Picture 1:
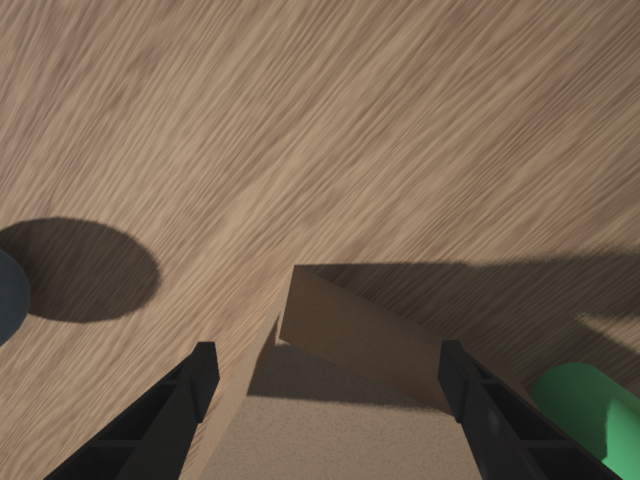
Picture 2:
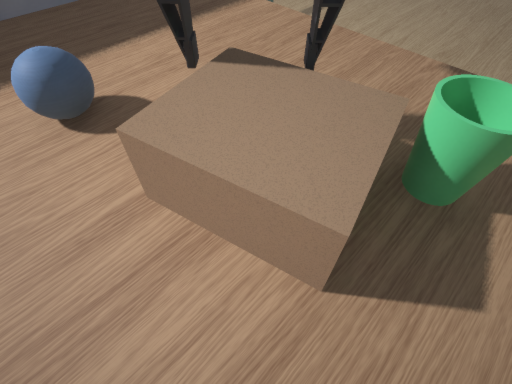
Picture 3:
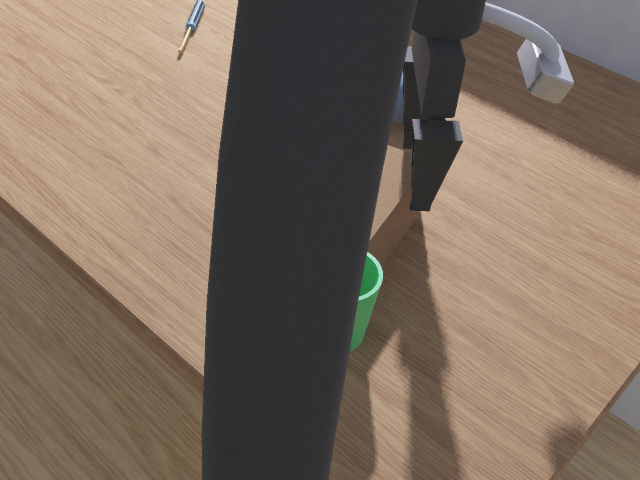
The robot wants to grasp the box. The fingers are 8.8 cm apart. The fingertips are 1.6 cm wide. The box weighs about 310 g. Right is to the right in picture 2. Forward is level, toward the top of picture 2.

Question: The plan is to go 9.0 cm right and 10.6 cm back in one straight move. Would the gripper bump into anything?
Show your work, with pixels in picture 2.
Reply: Path of the gripper's tip: [250, 64] to [399, 154]
Height above the table: 6.1 cm to 6.1 cm
After 1.3 cm, a finger hits the box at [203, 66].
Answer: Yes
